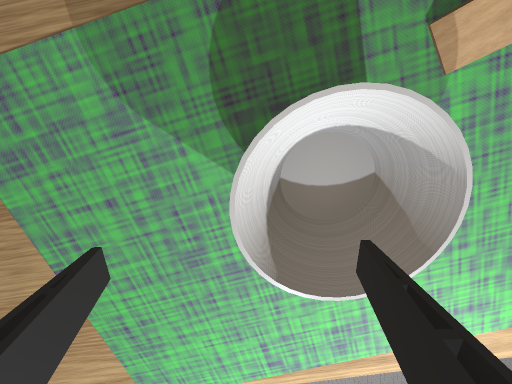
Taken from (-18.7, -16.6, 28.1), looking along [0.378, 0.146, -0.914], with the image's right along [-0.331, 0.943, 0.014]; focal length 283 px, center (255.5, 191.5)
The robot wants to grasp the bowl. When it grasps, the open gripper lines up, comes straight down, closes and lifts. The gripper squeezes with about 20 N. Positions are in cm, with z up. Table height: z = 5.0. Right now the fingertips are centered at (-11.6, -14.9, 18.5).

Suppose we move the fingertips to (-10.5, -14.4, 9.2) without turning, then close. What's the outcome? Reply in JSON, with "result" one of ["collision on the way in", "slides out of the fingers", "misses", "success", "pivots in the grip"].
{"result": "pivots in the grip"}

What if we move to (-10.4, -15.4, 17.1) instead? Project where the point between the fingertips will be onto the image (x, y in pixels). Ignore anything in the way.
(218, 257)

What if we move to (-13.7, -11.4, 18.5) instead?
(333, 242)

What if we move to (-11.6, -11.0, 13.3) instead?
(300, 222)

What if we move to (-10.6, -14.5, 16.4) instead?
(237, 251)

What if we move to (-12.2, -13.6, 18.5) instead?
(268, 255)

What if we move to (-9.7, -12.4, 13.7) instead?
(267, 245)

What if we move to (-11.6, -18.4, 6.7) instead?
(199, 153)

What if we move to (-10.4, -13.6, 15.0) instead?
(253, 242)
